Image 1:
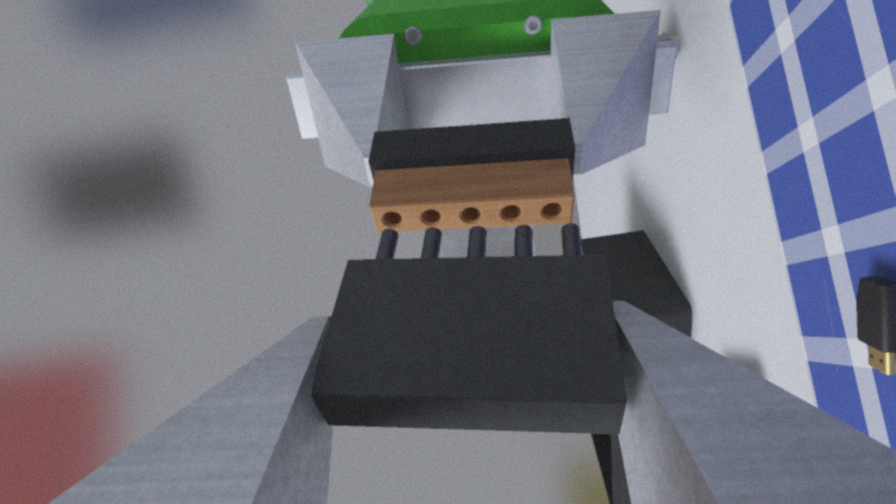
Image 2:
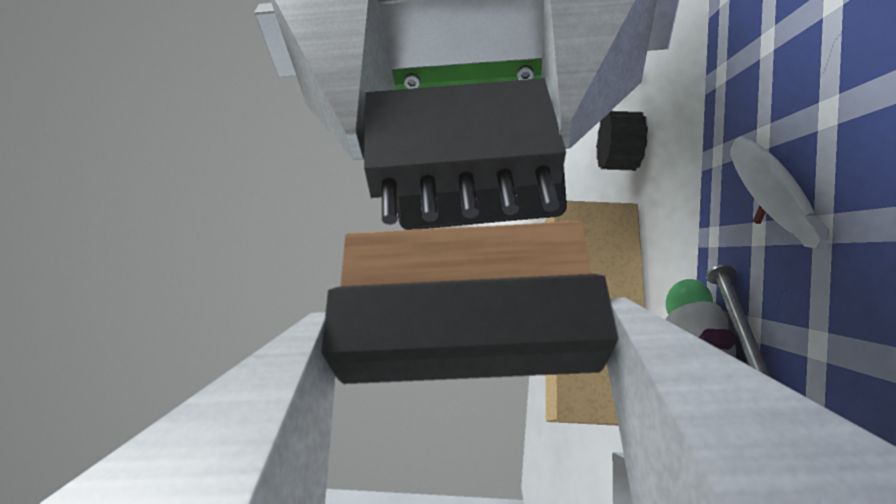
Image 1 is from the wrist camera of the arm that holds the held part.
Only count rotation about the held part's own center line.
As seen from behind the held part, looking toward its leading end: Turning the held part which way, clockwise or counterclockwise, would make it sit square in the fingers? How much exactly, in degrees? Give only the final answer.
clockwise, 4°
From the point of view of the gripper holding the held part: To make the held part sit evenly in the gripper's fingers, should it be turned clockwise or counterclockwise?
clockwise
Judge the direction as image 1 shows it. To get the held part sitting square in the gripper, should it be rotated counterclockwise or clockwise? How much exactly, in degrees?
clockwise, 4°
